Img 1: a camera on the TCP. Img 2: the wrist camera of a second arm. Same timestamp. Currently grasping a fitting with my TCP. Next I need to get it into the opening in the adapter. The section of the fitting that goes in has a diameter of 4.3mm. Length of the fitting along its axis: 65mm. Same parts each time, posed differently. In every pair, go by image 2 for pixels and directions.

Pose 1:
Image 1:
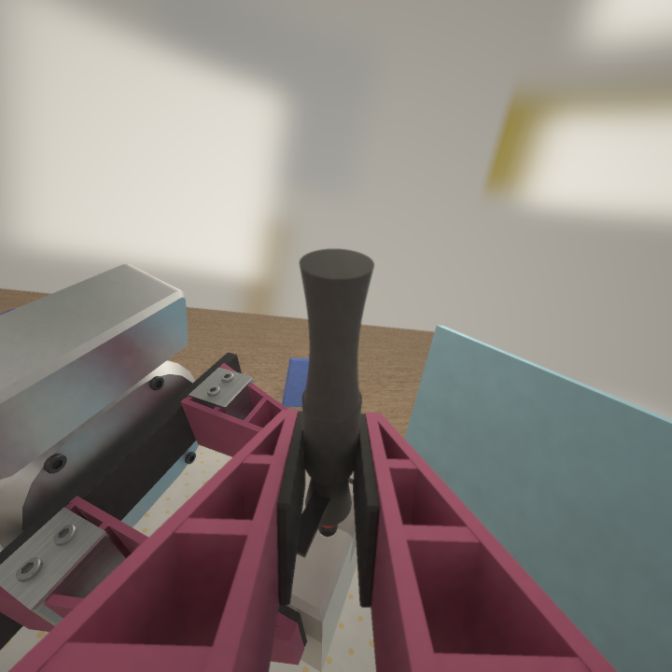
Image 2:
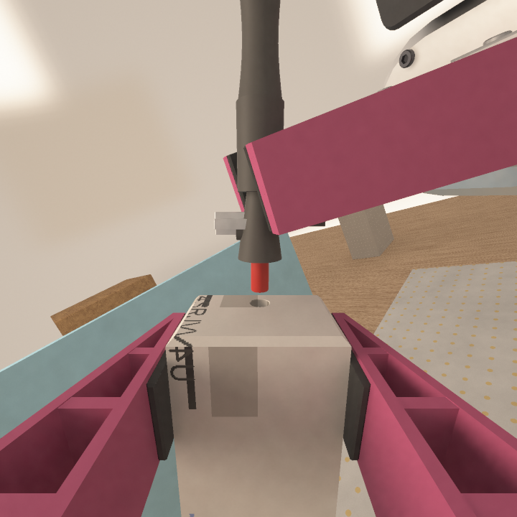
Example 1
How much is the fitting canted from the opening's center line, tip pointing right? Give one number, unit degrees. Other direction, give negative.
0
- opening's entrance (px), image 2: (259, 302)
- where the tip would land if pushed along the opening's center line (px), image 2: (259, 302)
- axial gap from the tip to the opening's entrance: 3.5 mm

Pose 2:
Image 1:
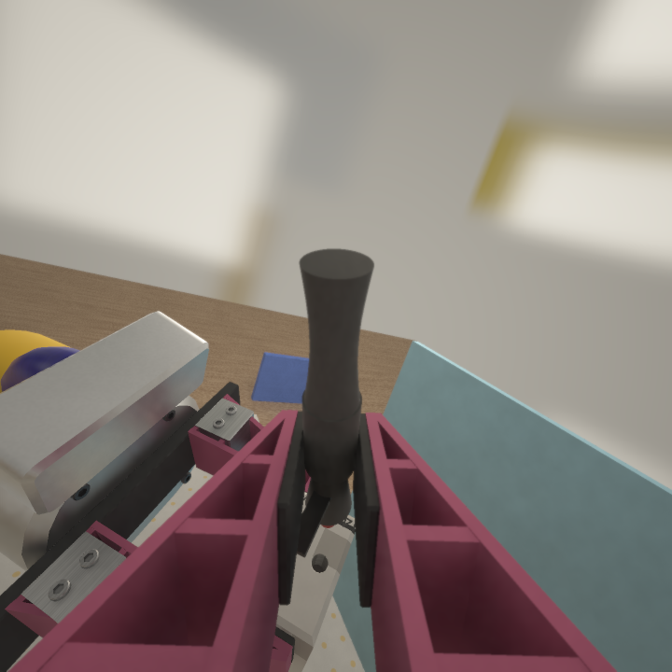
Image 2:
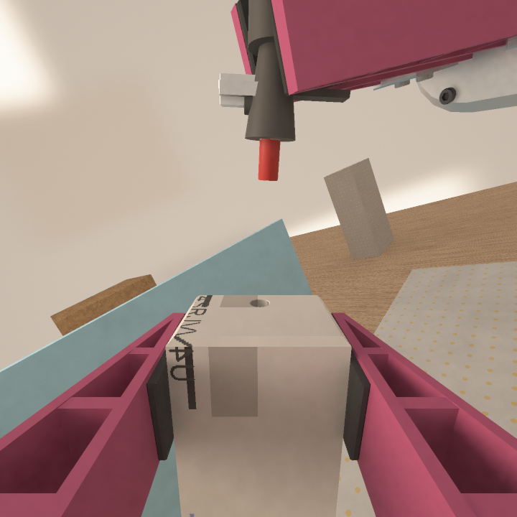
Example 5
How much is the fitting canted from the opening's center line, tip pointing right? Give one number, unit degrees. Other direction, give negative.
-3
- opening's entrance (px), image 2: (259, 302)
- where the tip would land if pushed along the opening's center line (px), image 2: (266, 305)
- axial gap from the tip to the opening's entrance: 29.2 mm

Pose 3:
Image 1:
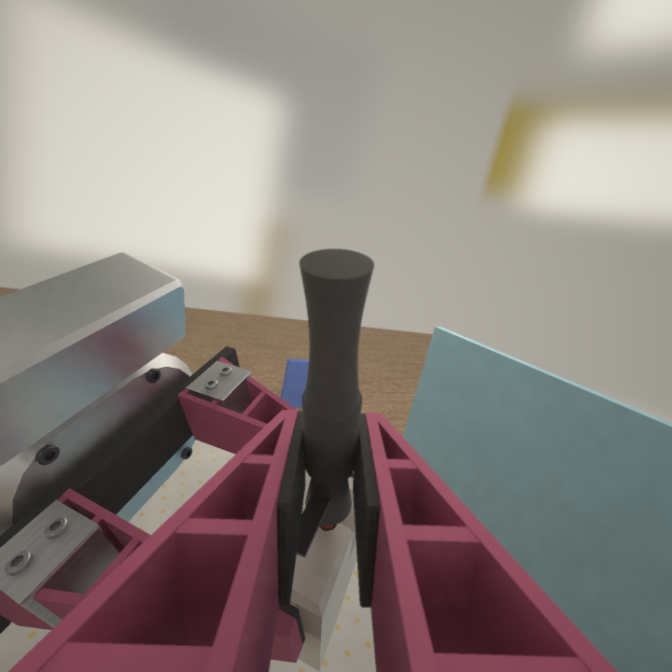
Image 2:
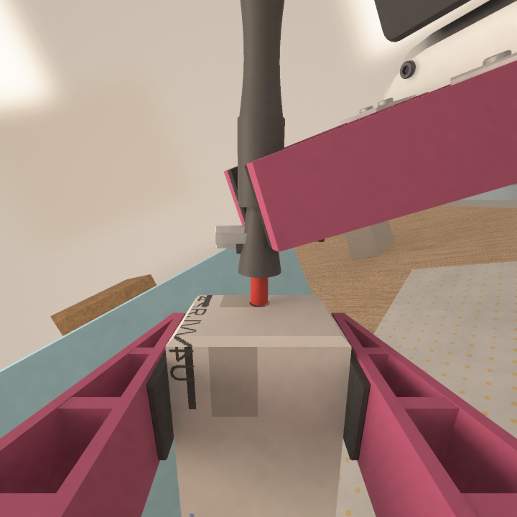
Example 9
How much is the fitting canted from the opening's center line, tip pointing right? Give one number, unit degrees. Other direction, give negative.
-1
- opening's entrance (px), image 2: (259, 302)
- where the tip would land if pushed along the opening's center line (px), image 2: (259, 302)
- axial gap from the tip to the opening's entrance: 0.2 mm

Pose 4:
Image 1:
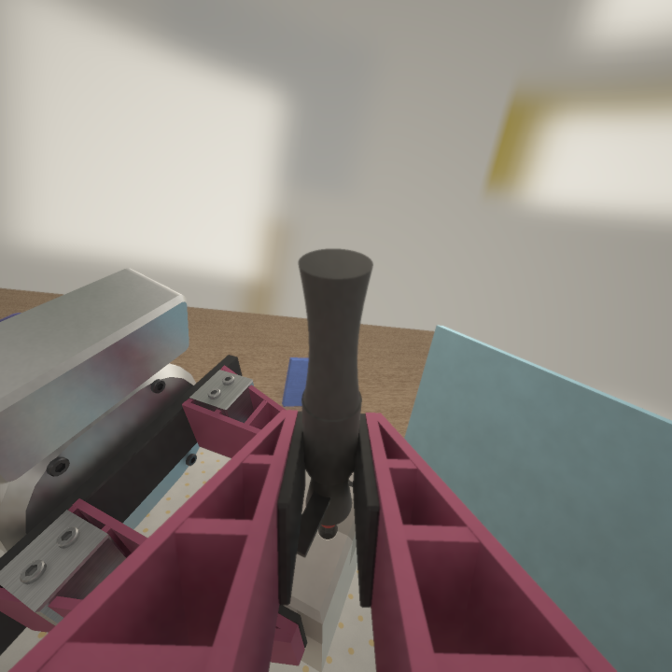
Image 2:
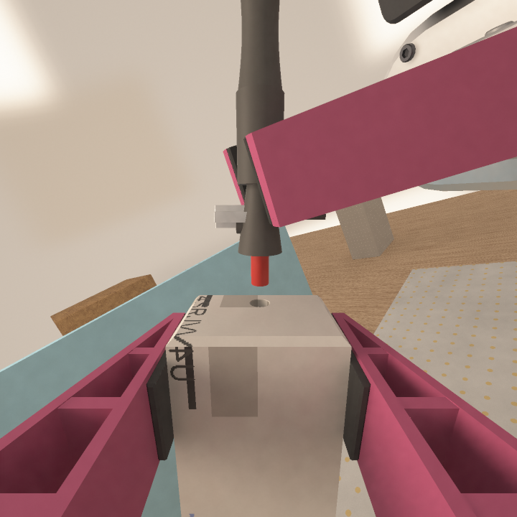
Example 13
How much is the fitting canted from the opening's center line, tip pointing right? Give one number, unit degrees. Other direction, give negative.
0
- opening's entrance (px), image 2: (259, 302)
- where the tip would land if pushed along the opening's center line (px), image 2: (259, 302)
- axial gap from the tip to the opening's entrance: 5.0 mm

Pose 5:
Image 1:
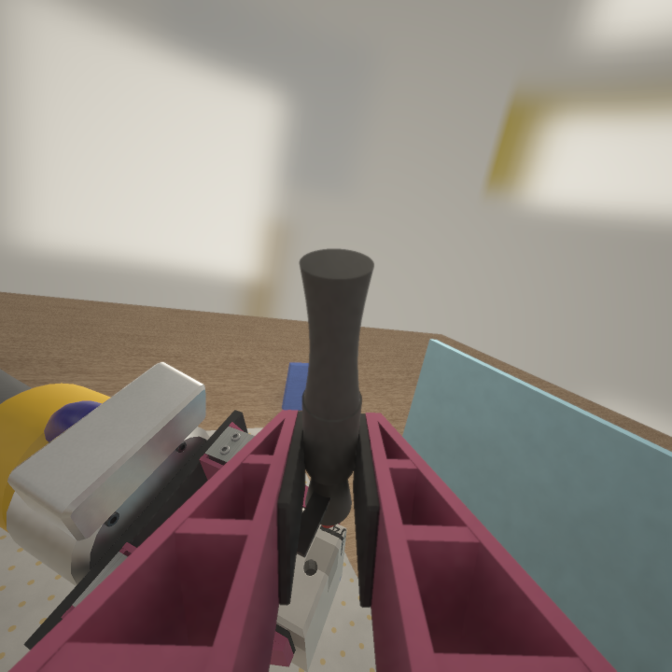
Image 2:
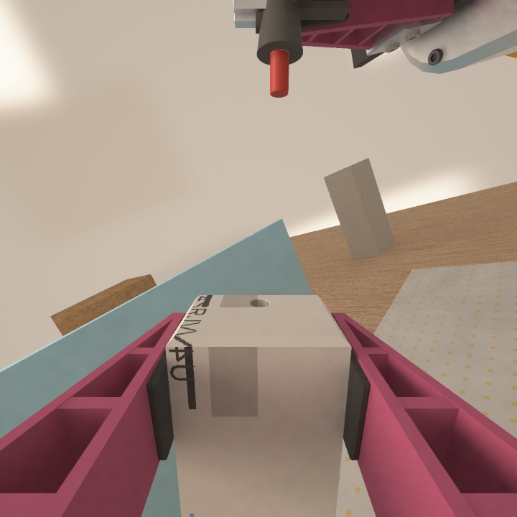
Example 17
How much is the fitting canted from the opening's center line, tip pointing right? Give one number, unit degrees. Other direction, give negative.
0
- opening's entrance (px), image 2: (259, 302)
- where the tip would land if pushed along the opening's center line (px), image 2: (275, 291)
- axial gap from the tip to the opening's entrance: 49.1 mm

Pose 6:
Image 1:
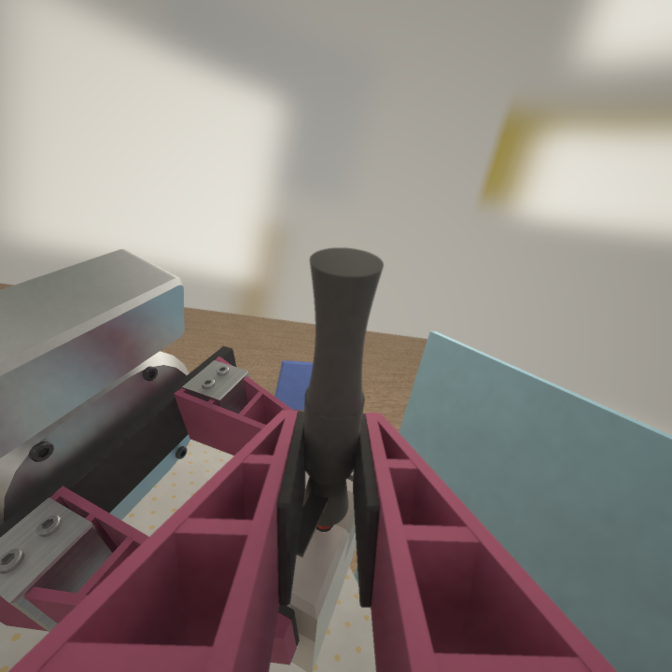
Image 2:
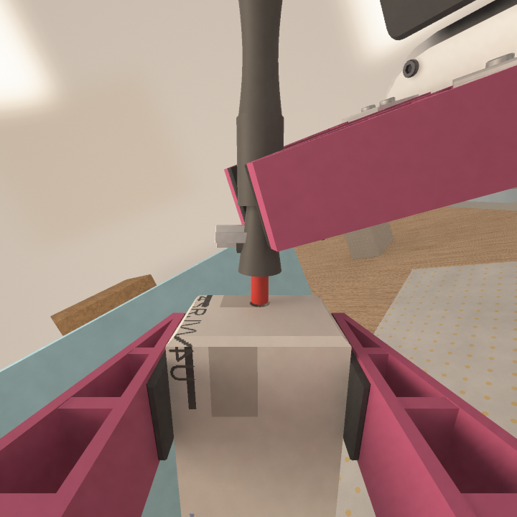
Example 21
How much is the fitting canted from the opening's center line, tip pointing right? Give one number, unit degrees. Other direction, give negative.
0
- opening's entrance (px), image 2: (259, 302)
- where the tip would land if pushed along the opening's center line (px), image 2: (259, 302)
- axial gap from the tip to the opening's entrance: 0.4 mm
